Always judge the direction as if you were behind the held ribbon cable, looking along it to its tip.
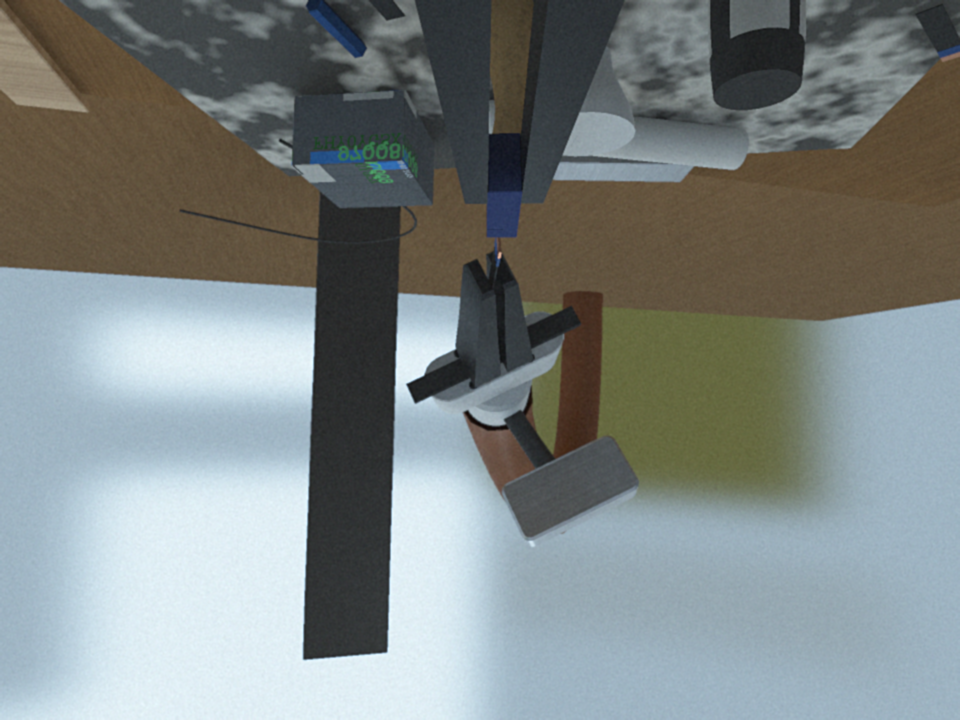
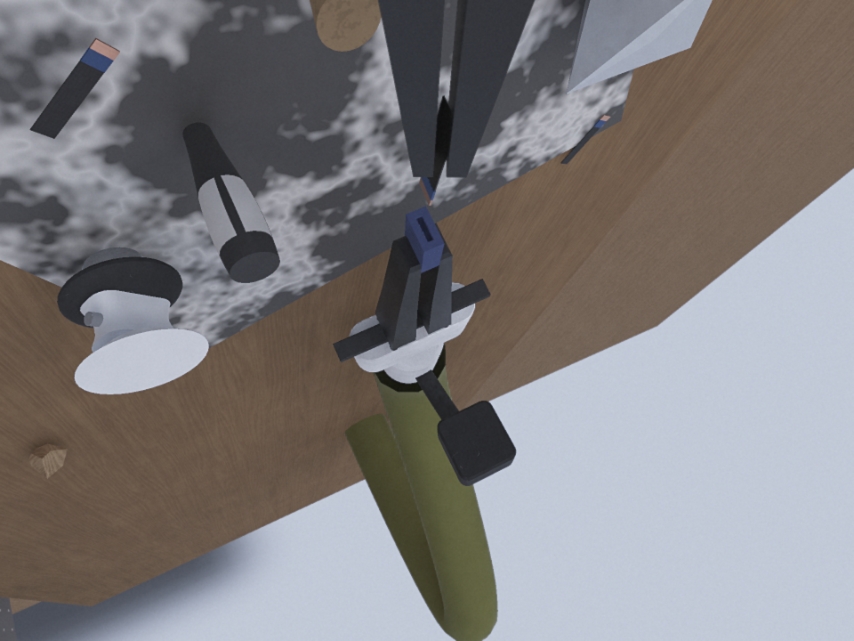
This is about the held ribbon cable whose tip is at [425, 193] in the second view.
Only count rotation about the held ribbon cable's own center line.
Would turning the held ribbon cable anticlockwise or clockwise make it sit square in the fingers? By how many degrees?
22° clockwise
